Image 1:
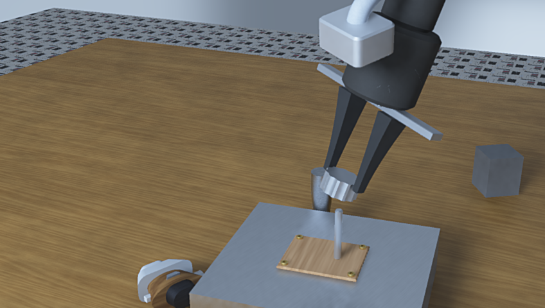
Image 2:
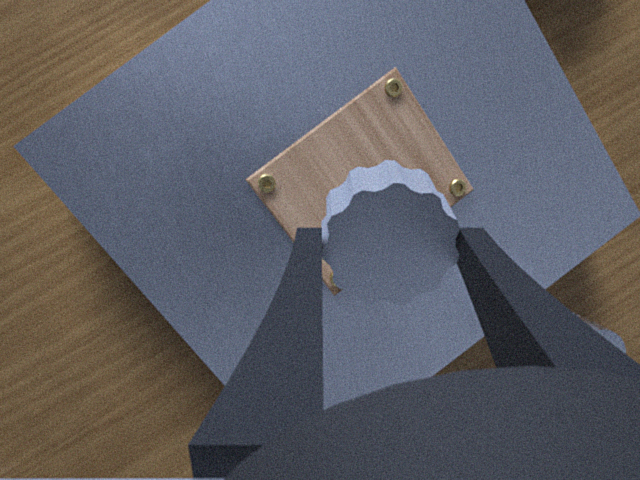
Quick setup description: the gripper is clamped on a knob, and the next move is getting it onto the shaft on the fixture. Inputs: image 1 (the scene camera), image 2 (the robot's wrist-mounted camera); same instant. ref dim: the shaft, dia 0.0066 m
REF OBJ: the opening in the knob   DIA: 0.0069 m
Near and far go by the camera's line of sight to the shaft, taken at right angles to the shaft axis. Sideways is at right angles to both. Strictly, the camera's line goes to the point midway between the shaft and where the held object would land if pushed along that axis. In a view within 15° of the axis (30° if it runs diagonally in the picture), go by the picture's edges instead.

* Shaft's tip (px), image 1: [338, 209]
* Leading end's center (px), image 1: [337, 191]
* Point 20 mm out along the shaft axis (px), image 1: [339, 188]
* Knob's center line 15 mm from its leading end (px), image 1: [344, 176]
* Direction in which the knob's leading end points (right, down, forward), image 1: [-0.31, 0.88, 0.35]
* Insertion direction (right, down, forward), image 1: [0.01, 0.92, 0.40]
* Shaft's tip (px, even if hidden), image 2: [371, 222]
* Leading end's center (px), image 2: [383, 220]
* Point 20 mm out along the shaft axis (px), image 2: [392, 233]
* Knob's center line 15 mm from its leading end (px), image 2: [390, 247]
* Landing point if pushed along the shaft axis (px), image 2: [365, 210]
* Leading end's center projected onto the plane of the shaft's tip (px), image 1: [337, 211]
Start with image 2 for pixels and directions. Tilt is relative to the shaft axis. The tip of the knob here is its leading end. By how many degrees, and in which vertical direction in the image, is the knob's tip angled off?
19° up
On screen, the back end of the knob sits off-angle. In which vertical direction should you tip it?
Up
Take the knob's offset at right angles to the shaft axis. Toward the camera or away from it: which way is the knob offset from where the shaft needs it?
Toward
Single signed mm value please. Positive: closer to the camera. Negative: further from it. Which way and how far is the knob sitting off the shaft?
3.3
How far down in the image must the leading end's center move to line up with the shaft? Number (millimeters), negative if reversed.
2.1
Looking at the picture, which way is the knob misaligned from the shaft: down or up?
Up
